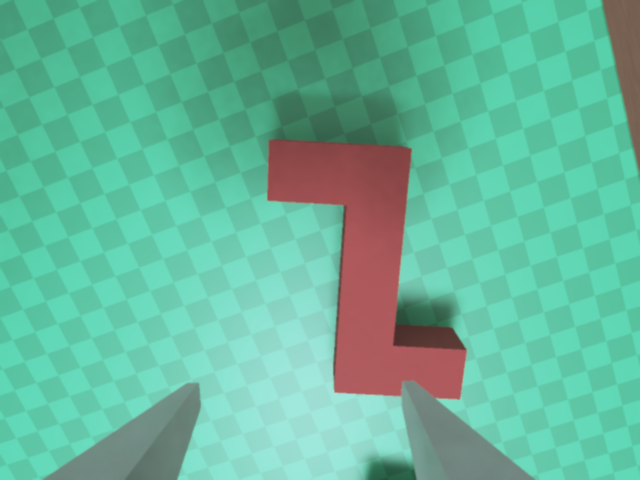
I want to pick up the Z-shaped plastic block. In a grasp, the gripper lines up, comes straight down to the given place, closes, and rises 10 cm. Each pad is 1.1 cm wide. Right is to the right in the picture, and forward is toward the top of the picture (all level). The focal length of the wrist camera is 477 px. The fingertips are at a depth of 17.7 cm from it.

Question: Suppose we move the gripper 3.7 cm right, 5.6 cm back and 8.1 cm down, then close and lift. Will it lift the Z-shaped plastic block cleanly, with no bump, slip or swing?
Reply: No
